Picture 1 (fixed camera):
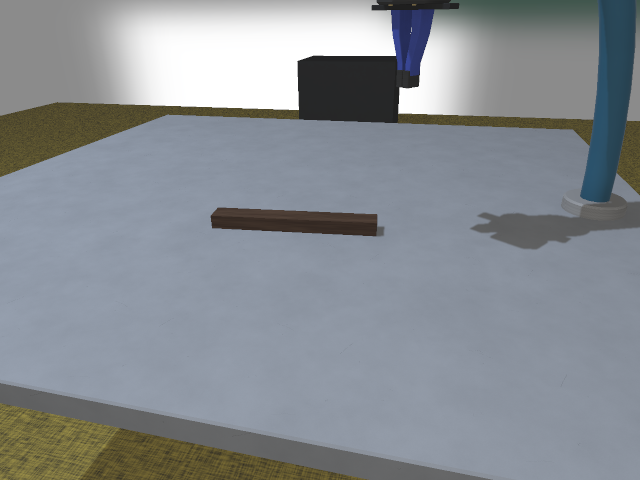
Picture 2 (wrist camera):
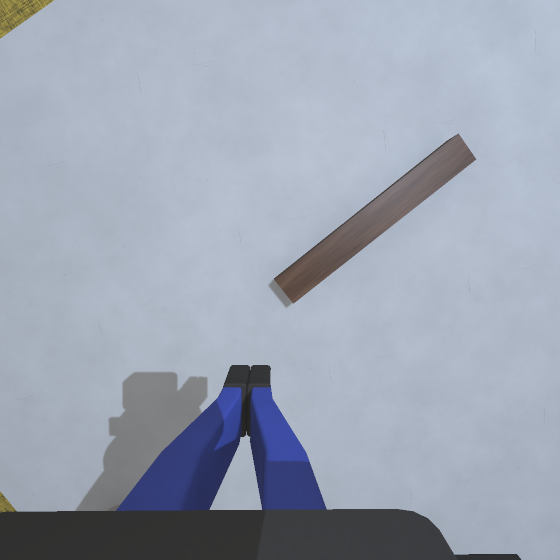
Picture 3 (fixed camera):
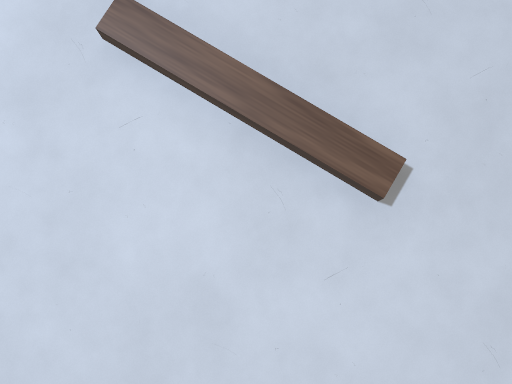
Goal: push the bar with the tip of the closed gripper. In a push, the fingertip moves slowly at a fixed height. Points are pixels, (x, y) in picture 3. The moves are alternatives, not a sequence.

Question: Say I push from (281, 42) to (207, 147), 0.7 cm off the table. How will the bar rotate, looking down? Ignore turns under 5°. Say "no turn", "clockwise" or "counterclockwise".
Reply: counterclockwise

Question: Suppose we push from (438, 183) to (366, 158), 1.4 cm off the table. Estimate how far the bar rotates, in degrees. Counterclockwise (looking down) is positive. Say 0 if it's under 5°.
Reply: 0

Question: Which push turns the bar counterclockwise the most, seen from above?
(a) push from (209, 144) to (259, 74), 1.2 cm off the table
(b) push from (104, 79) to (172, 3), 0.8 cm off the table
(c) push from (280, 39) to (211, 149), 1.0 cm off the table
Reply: (c)

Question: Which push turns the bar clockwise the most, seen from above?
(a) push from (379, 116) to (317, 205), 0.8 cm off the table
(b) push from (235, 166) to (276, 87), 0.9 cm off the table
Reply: (a)
